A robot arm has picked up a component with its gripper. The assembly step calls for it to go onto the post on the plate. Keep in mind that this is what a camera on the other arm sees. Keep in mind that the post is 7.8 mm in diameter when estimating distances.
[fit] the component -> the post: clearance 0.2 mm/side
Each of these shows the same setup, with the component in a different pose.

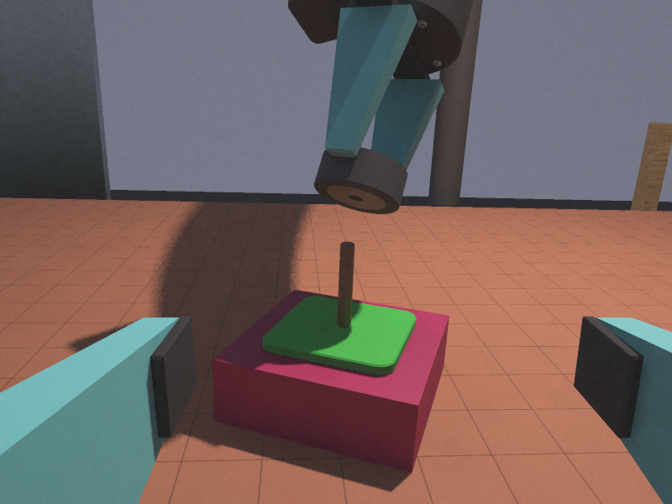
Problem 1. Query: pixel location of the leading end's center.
x=355, y=198

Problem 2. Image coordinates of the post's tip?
x=347, y=243

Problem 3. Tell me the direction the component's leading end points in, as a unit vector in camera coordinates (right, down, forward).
[-0.27, 0.94, -0.19]

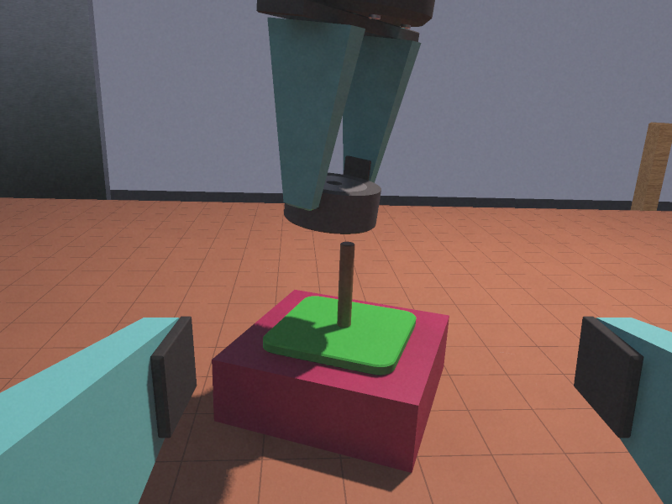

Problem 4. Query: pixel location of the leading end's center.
x=329, y=219

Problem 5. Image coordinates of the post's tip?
x=347, y=243

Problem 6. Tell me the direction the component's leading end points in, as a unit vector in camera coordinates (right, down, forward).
[-0.12, 0.93, 0.34]

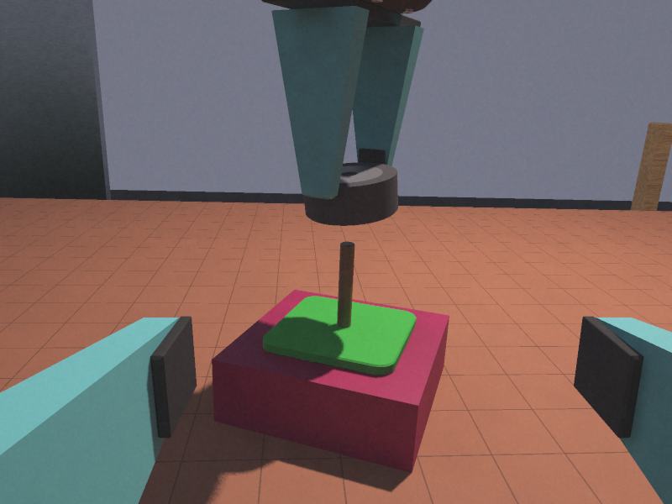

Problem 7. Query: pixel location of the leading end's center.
x=351, y=210

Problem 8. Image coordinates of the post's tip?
x=347, y=243

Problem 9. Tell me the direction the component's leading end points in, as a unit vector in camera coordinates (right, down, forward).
[0.07, 0.92, 0.39]

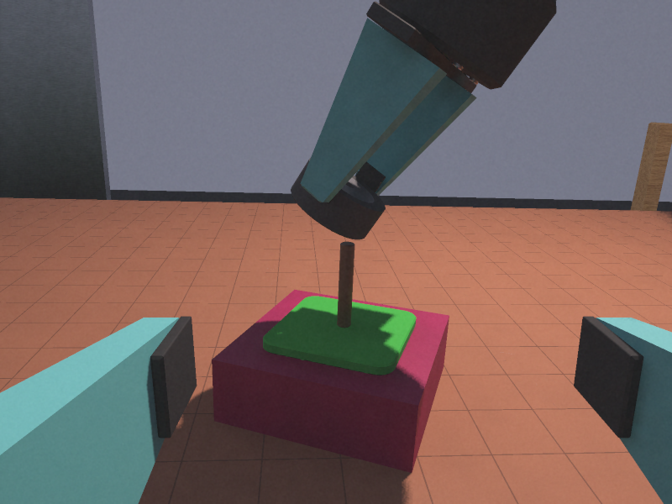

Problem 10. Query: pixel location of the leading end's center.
x=328, y=212

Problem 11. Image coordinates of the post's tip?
x=347, y=243

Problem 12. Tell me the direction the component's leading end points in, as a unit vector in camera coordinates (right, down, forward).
[-0.54, 0.77, 0.35]
